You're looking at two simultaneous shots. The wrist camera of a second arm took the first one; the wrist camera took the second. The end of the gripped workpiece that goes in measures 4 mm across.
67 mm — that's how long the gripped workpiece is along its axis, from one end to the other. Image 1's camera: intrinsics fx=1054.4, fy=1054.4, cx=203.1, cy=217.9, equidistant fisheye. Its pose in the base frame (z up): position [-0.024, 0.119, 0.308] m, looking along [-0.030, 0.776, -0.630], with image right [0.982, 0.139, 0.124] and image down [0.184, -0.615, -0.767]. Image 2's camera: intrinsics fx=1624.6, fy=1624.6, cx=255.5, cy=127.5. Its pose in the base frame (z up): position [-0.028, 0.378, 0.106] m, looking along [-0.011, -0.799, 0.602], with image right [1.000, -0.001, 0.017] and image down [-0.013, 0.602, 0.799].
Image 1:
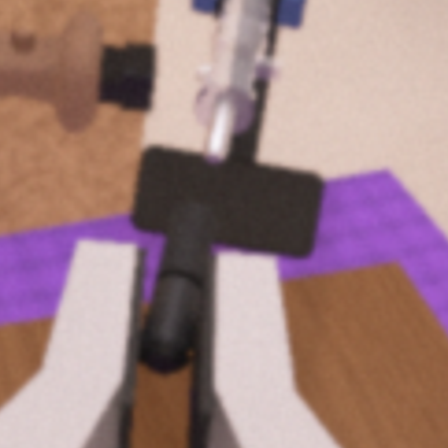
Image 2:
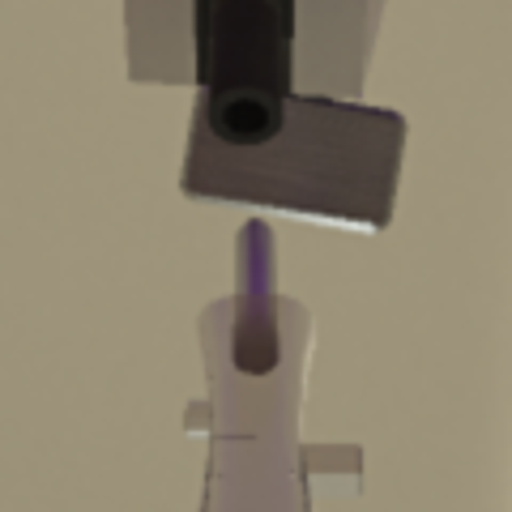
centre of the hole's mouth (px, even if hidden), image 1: (194, 220)
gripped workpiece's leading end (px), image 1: (212, 158)
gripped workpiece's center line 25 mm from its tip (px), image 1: (232, 74)
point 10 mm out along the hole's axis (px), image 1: (203, 180)
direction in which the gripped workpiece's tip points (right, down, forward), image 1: [-0.15, 0.66, -0.73]
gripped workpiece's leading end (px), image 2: (256, 224)
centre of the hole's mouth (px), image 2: (245, 117)
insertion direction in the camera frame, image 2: [0.00, -0.65, 0.76]
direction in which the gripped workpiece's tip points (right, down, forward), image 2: [0.00, -0.65, 0.76]
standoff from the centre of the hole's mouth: 1.1 cm
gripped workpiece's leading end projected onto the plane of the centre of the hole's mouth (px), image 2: (256, 147)
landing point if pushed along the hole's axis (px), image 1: (202, 203)
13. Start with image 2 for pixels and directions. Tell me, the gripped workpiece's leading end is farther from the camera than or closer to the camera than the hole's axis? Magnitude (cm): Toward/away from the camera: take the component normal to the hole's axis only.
0.4 cm farther
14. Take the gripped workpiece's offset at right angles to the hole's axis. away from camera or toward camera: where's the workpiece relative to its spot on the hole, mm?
away from camera, 4 mm
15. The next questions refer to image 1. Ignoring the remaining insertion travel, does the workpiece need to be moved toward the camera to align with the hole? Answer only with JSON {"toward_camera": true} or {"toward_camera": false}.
{"toward_camera": false}
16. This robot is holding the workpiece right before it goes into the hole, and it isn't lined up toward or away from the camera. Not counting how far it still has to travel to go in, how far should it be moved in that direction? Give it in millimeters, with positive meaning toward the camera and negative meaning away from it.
-4 mm
